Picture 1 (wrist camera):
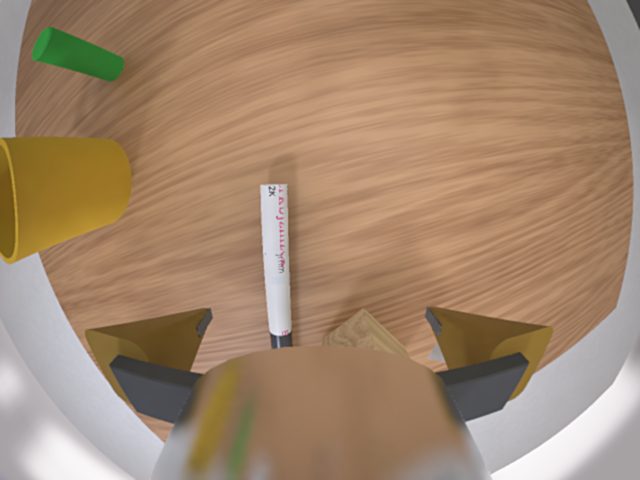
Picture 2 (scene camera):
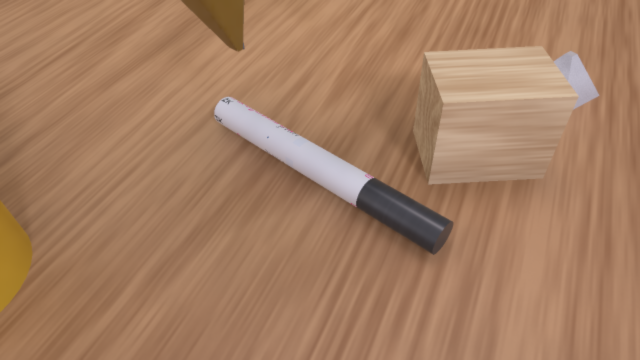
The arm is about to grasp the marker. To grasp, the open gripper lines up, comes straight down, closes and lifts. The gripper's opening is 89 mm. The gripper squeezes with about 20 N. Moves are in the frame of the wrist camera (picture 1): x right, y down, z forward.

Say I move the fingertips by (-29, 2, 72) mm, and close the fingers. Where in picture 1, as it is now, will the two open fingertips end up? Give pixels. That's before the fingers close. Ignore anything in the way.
(216, 285) and (342, 287)

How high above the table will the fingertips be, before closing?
3 mm

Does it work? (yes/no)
yes

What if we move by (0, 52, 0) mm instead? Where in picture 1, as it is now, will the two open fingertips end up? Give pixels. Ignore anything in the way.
(226, 412) and (411, 411)
